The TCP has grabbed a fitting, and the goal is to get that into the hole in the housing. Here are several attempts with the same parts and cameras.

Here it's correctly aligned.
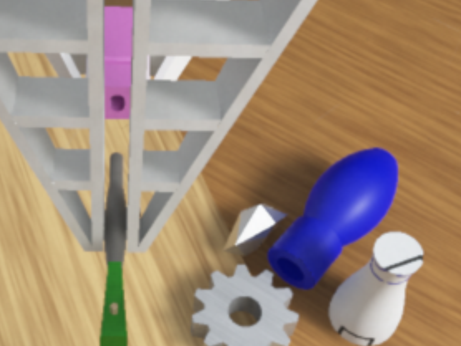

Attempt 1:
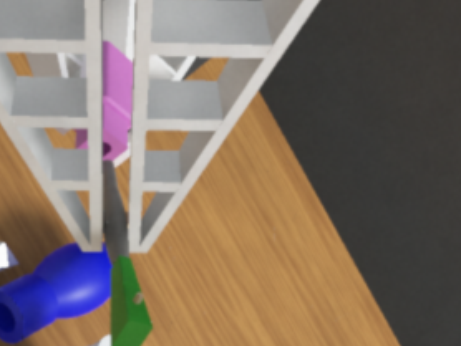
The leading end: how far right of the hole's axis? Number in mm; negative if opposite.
1.0
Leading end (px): (106, 166)
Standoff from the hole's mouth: 4.8 mm

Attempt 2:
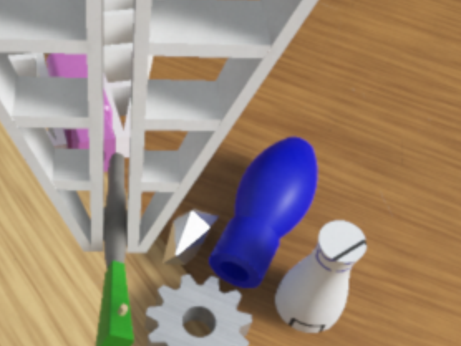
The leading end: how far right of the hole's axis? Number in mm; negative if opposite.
3.6
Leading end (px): (116, 159)
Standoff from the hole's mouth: 4.0 mm

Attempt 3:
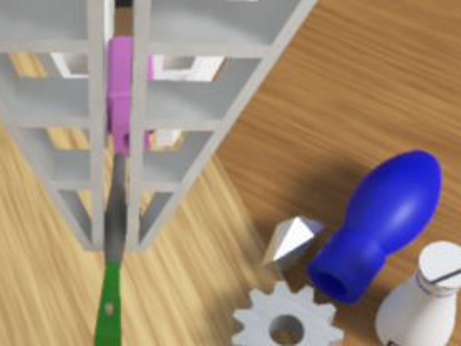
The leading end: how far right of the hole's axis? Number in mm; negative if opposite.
-2.3
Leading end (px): (119, 159)
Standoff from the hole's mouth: 5.7 mm

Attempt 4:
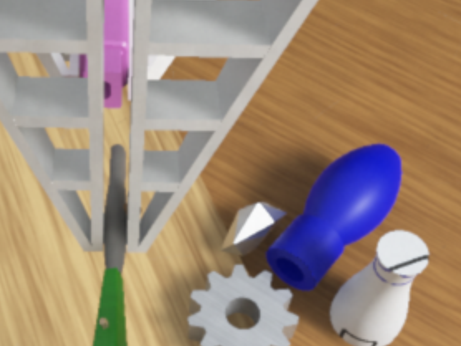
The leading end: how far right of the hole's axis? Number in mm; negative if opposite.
3.4
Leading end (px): (118, 150)
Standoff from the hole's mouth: 11.7 mm

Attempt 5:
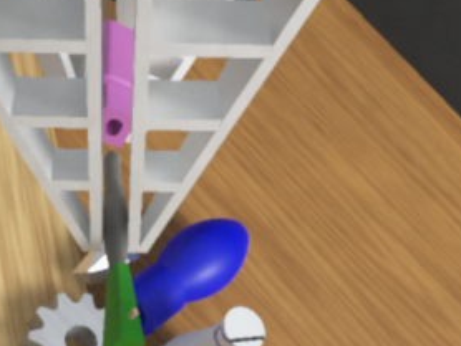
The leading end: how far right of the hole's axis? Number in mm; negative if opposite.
-0.4
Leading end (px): (111, 157)
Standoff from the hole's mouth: 8.6 mm
